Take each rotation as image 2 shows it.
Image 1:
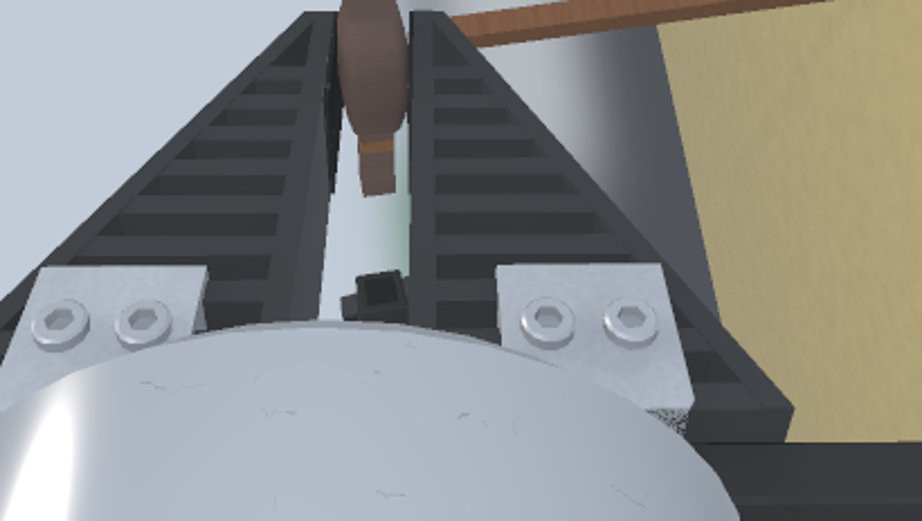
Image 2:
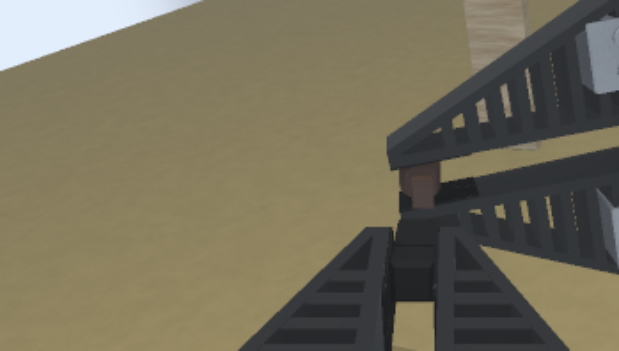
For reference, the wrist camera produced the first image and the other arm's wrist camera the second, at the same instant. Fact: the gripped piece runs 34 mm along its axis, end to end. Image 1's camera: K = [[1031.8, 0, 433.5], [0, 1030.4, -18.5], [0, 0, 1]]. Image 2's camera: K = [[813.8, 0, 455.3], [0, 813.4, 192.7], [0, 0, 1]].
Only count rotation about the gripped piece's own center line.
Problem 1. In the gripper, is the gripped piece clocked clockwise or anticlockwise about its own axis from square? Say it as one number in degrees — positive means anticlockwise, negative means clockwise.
-11
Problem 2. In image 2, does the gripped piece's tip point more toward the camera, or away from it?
Toward
